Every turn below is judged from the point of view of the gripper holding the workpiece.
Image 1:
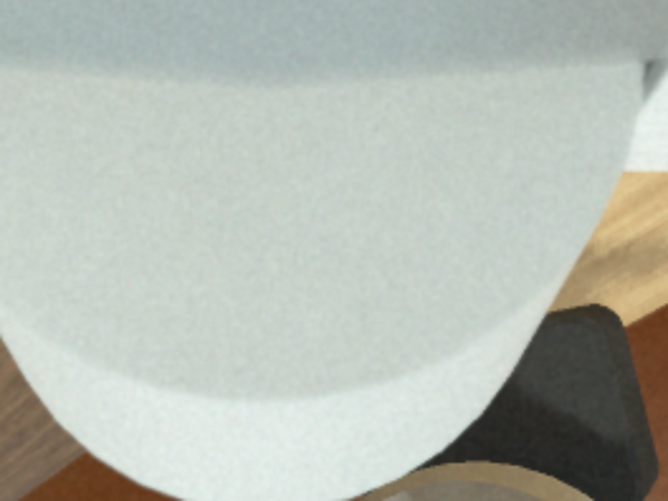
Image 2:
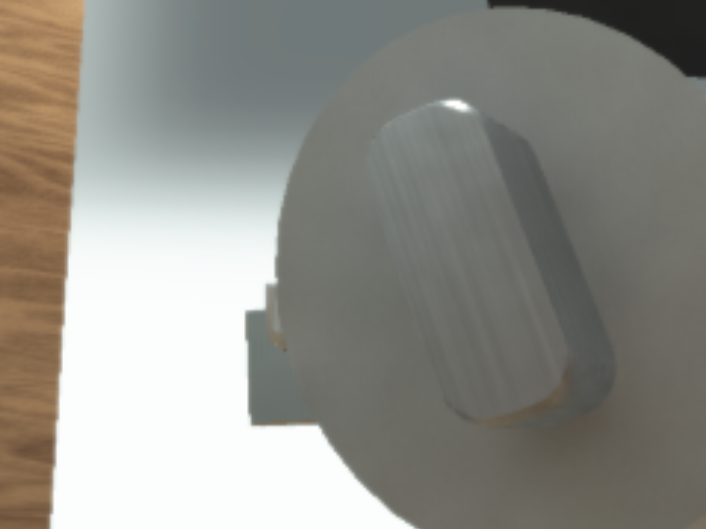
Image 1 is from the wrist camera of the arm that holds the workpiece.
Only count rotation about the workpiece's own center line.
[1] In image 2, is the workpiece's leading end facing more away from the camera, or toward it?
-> Toward
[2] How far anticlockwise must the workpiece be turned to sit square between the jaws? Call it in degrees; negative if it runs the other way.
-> 15
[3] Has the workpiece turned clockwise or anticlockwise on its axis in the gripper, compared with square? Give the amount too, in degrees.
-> Clockwise, 15°
